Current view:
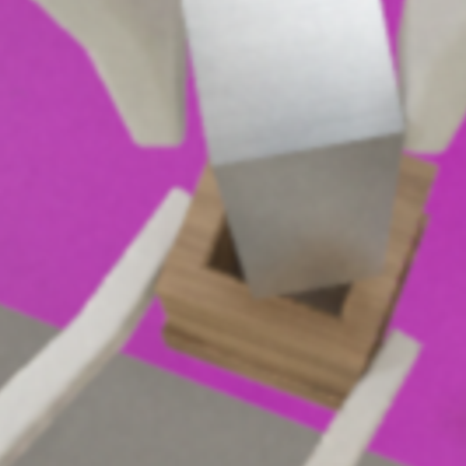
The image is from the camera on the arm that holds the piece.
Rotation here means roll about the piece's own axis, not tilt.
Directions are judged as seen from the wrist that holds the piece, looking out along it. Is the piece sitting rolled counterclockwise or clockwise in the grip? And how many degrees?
11.4° counterclockwise
